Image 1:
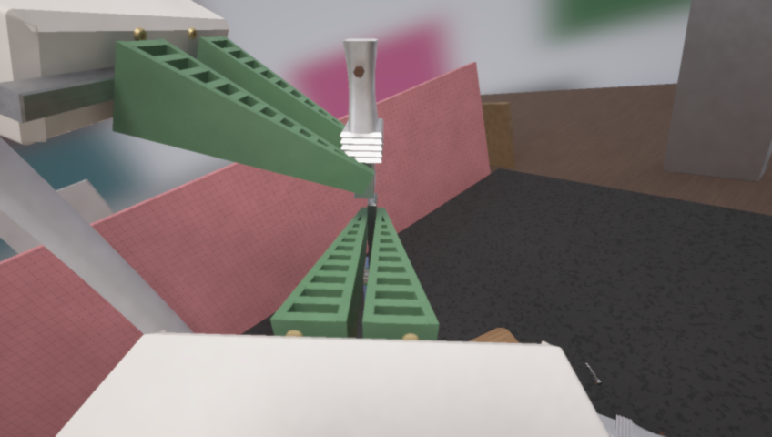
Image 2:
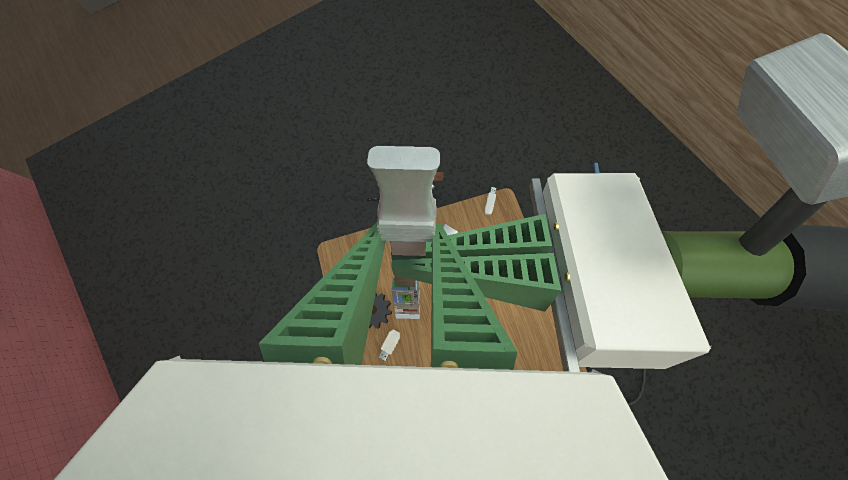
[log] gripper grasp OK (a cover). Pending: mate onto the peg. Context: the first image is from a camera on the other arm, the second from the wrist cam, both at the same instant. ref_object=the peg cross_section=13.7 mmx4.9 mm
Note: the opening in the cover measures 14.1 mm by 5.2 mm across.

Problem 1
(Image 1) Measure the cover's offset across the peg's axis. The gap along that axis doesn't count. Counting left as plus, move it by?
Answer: -4 mm
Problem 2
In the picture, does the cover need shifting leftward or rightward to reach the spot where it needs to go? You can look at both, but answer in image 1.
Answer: It needs shifting rightward.
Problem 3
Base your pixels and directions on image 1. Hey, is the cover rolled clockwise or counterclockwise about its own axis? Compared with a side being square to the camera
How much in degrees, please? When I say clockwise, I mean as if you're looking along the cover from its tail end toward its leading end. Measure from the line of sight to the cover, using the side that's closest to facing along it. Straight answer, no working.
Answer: 5° clockwise
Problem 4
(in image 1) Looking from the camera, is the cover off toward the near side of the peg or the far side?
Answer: Near side
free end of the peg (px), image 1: (372, 197)
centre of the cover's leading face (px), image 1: (365, 190)
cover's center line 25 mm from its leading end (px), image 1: (364, 144)
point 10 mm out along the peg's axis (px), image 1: (372, 181)
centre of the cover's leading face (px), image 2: (409, 247)
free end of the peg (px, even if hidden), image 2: (402, 248)
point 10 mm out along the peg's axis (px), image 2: (401, 239)
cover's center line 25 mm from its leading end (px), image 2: (407, 222)
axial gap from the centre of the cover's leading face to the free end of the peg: 7 mm
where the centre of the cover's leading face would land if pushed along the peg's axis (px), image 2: (409, 253)
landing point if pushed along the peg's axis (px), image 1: (365, 201)
